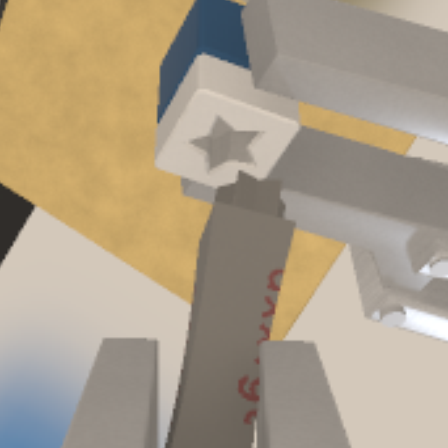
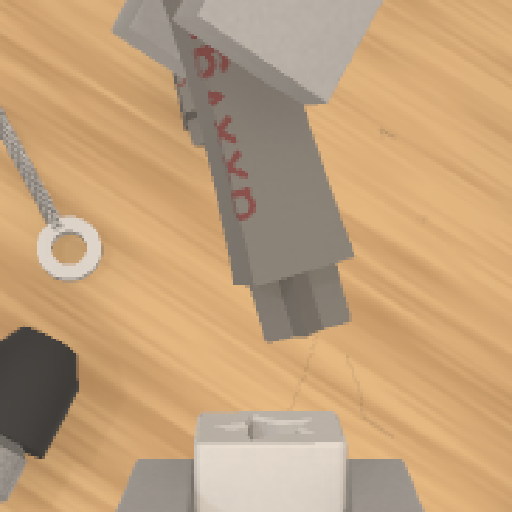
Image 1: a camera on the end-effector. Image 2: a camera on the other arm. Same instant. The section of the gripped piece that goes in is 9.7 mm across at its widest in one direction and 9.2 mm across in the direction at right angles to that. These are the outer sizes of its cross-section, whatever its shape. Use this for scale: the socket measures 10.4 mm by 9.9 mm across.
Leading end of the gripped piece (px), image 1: (254,189)
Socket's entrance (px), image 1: (225,147)
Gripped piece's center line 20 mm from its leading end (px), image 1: (230,321)
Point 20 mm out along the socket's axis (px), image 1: (225,252)
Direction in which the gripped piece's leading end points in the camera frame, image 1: [0.17, -0.87, 0.45]
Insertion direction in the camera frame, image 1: [0.01, -0.76, 0.65]
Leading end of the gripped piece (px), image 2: (309,330)
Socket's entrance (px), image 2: (269,426)
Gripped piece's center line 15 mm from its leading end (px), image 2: (272,198)
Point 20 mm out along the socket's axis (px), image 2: (268,250)
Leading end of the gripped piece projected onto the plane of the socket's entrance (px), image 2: (308,430)
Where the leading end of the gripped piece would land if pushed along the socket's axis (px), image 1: (253,131)
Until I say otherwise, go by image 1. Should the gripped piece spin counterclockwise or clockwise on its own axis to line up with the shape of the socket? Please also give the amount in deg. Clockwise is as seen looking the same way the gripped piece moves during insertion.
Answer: 13° clockwise
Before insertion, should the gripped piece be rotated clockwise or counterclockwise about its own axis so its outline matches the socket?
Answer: Clockwise
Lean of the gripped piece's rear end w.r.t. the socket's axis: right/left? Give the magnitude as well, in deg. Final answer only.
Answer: 9° left
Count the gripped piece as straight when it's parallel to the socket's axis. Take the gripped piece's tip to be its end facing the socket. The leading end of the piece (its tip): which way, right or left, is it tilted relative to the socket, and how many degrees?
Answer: Right, 9°
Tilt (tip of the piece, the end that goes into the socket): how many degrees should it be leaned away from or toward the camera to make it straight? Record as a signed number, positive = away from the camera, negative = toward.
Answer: 12°
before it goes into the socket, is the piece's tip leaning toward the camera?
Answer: yes
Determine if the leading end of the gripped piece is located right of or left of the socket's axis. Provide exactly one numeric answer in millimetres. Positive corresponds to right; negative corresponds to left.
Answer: 3.9
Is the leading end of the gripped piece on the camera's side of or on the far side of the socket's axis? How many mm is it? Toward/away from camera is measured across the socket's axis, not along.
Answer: 3.0 mm to the camera's side
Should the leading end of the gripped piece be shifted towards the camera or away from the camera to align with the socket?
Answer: Away
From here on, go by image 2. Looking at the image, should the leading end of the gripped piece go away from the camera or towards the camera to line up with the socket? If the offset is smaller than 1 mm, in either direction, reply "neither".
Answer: Away
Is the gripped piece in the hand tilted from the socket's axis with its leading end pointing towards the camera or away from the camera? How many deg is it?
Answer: 2° towards
